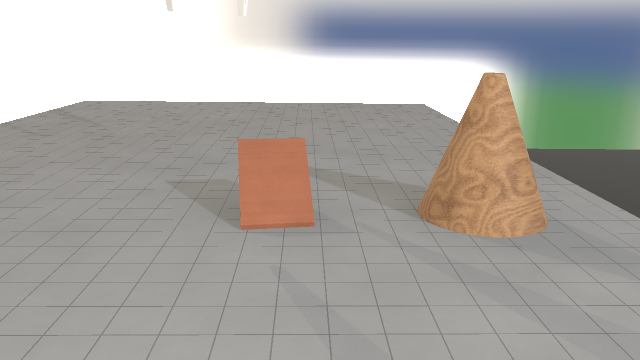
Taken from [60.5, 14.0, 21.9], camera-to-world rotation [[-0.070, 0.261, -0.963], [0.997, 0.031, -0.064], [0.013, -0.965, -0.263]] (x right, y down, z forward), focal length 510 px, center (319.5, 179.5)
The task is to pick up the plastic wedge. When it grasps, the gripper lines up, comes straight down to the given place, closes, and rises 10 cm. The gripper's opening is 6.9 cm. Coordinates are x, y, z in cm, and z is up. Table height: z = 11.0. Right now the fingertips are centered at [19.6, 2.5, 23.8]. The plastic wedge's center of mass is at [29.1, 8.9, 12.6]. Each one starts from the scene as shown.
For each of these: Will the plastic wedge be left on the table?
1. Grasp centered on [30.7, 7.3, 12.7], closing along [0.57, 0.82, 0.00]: Yes
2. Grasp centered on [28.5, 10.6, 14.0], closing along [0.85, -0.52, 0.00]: Yes
